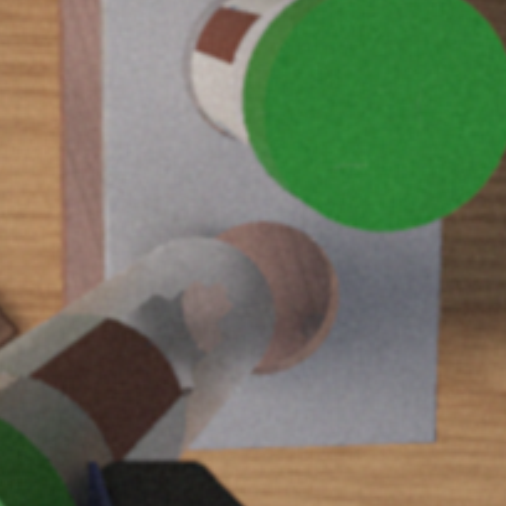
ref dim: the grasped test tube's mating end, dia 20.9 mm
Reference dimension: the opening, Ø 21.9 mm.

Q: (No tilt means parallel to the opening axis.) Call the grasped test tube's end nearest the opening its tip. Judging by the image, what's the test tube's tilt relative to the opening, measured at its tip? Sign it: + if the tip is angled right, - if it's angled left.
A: 21°
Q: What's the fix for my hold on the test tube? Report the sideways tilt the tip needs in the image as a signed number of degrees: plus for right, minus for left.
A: -21°
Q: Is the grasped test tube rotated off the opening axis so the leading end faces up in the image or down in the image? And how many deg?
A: down, 1 degree
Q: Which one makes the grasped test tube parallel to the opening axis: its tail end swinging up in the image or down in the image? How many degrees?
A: down, 1 degree
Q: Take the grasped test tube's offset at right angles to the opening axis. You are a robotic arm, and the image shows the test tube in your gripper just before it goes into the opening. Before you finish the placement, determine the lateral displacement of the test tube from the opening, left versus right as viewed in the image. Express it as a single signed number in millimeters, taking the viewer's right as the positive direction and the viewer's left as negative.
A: -9.4 mm
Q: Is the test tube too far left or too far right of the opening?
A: left
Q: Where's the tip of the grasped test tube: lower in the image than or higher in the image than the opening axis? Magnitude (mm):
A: lower, 0.7 mm
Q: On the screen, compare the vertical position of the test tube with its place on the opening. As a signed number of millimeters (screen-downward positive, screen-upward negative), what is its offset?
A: +0.7 mm
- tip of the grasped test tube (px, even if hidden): [199, 311]
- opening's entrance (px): [260, 298]
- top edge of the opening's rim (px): [263, 221]
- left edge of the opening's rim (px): [182, 299]
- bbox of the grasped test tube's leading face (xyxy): [132, 243, 268, 379]
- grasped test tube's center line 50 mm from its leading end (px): [107, 394]
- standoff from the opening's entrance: 5.4 mm
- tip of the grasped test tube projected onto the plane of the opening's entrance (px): [193, 303]
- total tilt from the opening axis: 21 degrees
